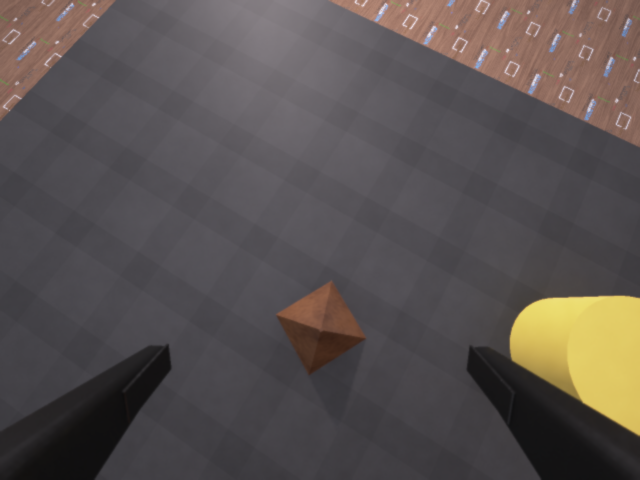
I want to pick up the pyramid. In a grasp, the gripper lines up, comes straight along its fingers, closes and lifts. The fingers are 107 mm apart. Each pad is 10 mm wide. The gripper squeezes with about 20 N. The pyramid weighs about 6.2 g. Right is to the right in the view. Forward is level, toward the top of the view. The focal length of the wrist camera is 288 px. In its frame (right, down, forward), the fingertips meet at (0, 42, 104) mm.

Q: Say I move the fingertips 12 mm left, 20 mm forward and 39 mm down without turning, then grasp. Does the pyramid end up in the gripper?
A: No

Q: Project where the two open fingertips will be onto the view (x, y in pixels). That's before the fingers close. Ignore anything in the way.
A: (190, 300) and (401, 301)

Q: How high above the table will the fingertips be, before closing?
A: 14 mm

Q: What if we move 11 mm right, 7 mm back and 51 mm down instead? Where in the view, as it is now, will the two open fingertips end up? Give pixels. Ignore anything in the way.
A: (238, 354) and (442, 355)
